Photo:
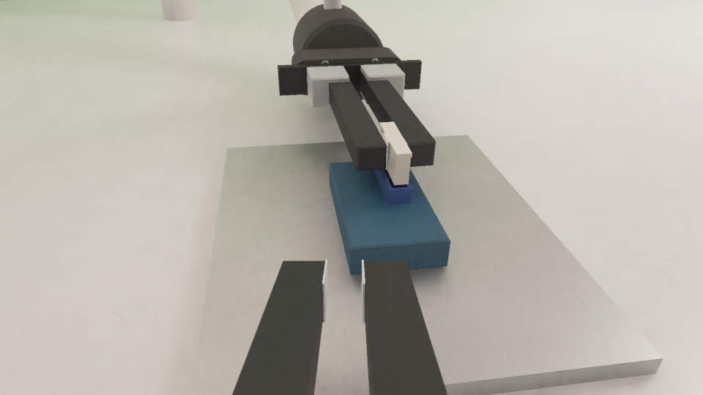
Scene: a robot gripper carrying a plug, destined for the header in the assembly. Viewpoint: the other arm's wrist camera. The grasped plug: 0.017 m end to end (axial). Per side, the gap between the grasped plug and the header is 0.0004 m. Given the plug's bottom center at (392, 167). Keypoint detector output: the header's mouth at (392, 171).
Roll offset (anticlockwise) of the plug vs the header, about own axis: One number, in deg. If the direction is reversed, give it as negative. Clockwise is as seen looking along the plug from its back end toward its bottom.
+1
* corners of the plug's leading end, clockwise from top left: (378, 153), (391, 152), (408, 184), (394, 185)
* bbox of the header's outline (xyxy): [378, 156, 407, 188]
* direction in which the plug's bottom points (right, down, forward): [-0.01, 0.83, 0.55]
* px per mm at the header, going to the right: 2.1
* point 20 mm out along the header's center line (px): (394, 133)
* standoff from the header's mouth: 1.9 mm
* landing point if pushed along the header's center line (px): (392, 171)
